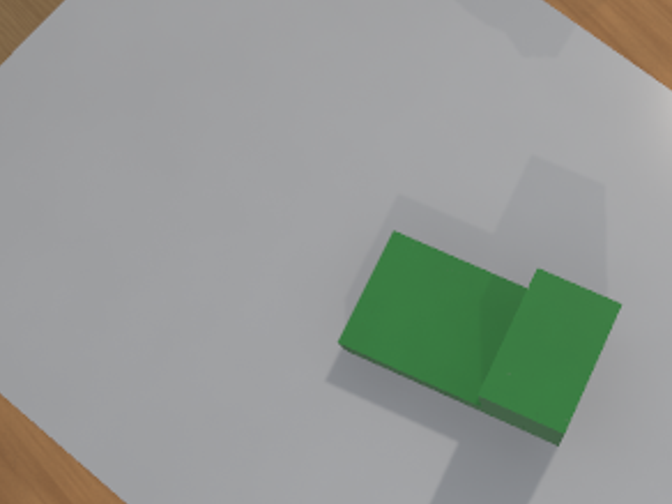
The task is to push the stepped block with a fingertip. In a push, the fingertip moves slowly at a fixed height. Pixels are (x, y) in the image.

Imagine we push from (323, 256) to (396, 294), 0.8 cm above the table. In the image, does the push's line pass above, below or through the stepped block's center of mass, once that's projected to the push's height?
Through it

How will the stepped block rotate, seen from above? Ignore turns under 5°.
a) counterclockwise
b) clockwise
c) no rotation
c
